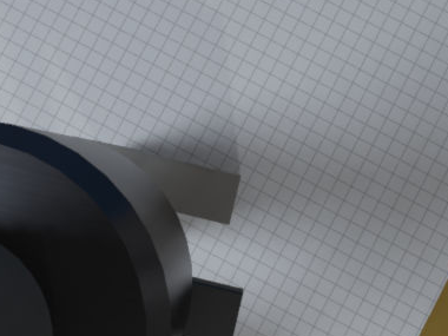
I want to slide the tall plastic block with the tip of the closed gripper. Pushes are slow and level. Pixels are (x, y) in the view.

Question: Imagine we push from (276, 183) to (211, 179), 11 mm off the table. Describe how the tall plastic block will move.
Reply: It slides along with almost no turn.

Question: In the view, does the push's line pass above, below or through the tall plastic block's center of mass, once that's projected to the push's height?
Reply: Through it

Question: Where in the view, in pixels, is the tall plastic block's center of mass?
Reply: (165, 178)
